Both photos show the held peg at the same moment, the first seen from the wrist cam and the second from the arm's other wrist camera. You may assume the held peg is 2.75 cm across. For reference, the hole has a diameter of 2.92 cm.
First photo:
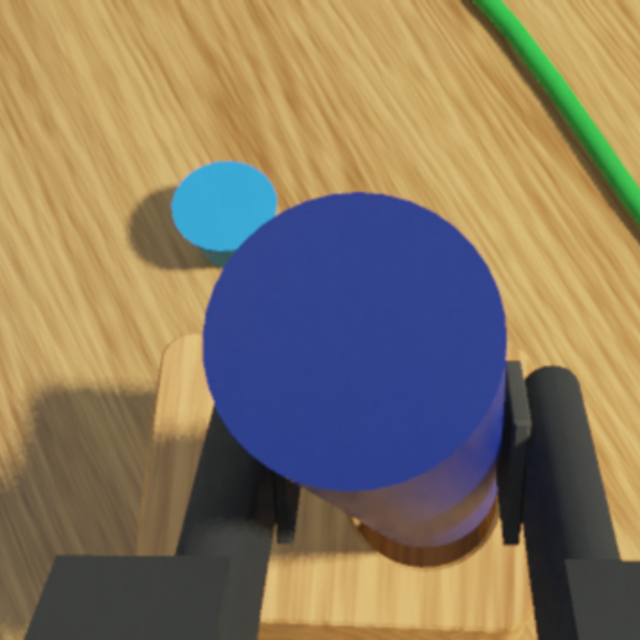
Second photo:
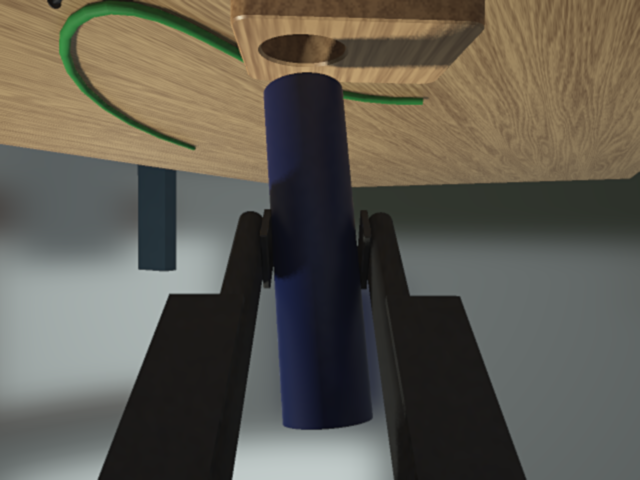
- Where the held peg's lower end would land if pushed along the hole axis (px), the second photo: (303, 51)
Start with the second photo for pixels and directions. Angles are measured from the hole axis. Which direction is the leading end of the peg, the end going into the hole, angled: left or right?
left
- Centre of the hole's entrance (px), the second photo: (303, 52)
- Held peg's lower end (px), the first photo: (424, 473)
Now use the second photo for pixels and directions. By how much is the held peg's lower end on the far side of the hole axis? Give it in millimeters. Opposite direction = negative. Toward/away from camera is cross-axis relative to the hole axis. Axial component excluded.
-0.5
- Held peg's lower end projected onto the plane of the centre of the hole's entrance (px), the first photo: (423, 497)
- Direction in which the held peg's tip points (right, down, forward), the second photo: [-0.08, -0.98, 0.19]
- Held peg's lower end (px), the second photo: (303, 93)
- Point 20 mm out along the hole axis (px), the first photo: (426, 460)
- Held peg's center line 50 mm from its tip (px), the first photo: (403, 433)
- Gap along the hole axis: 14.3 mm
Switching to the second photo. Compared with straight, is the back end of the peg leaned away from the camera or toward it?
Toward the camera
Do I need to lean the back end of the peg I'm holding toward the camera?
No.
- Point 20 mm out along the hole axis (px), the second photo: (302, 110)
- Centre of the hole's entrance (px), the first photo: (423, 494)
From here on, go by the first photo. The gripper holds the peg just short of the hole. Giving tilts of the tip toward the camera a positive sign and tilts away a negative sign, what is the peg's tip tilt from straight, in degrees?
-13.0°
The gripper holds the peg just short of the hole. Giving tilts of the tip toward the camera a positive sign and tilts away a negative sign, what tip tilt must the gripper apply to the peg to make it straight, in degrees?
+13.0°
